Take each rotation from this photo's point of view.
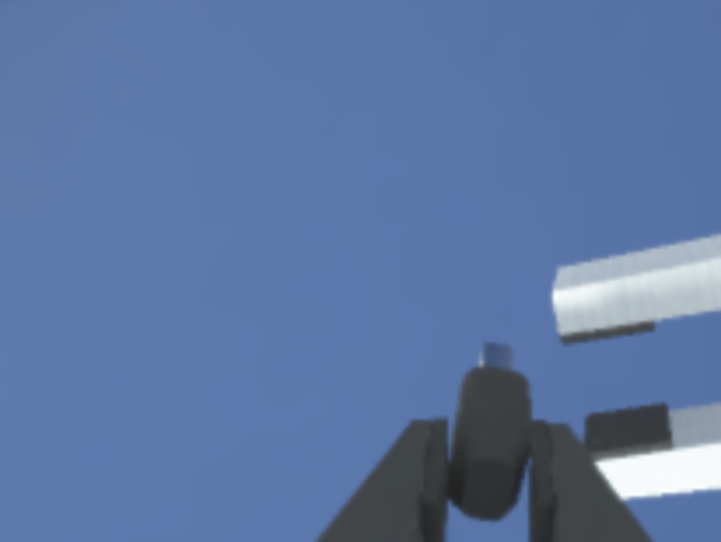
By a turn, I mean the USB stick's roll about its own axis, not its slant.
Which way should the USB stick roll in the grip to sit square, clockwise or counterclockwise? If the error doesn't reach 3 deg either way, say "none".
counterclockwise
